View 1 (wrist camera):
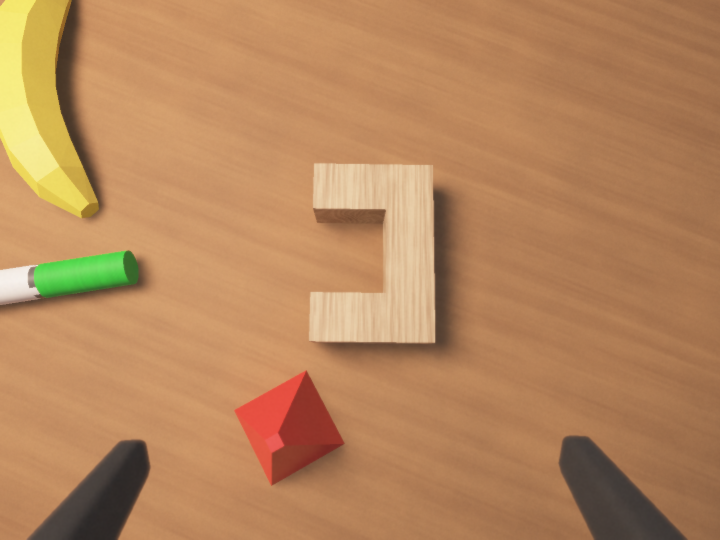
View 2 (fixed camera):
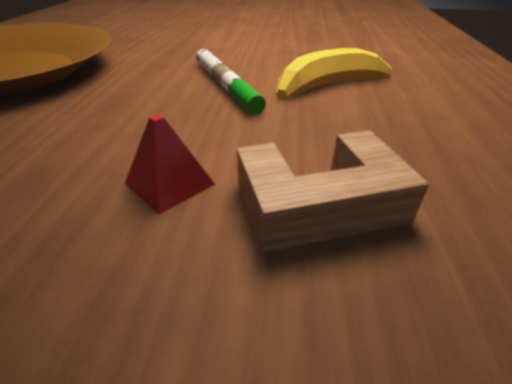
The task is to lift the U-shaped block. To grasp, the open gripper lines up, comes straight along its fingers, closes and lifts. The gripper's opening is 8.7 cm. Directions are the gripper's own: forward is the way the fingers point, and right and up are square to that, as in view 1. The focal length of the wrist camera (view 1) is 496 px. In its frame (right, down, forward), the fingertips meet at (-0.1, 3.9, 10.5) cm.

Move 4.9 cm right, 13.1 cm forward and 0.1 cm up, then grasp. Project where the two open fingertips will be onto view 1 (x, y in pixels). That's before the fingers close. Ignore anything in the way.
(366, 253) and (555, 252)

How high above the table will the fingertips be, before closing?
1.5 cm

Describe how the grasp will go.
It's held firmly, and lifts cleanly.

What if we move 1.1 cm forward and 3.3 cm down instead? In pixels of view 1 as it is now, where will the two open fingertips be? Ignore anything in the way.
(184, 530) and (526, 526)
